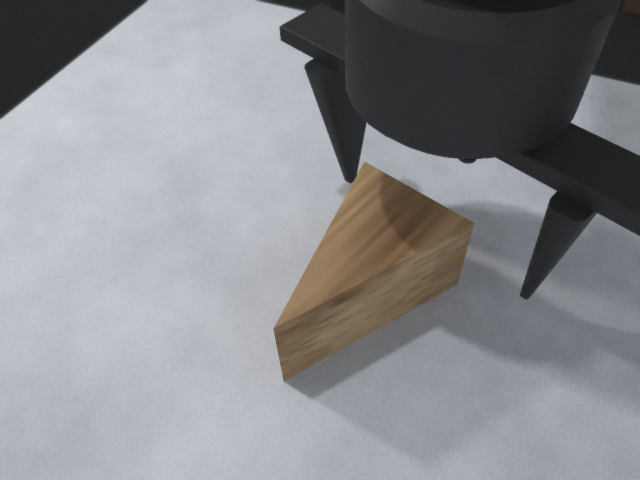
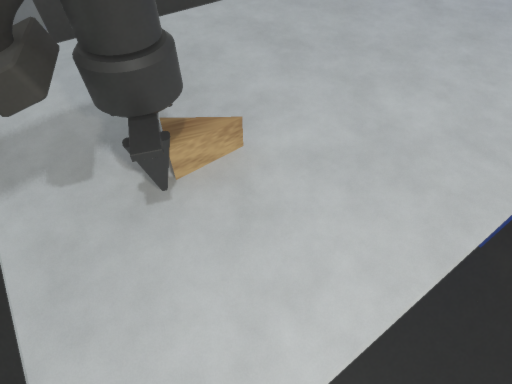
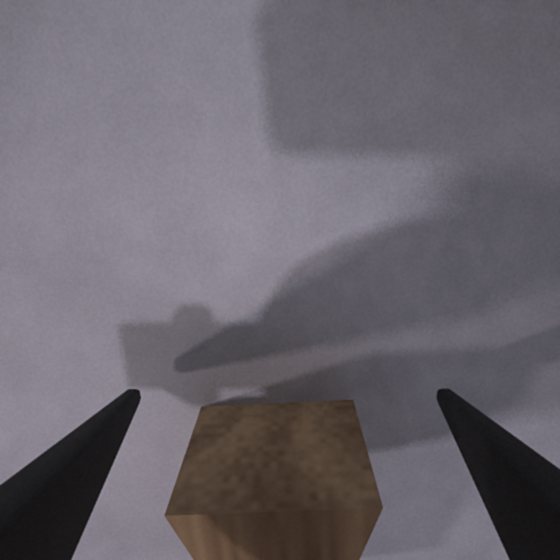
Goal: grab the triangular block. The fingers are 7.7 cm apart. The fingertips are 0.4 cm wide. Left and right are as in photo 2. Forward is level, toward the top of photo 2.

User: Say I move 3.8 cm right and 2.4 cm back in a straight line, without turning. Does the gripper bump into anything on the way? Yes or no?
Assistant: Yes
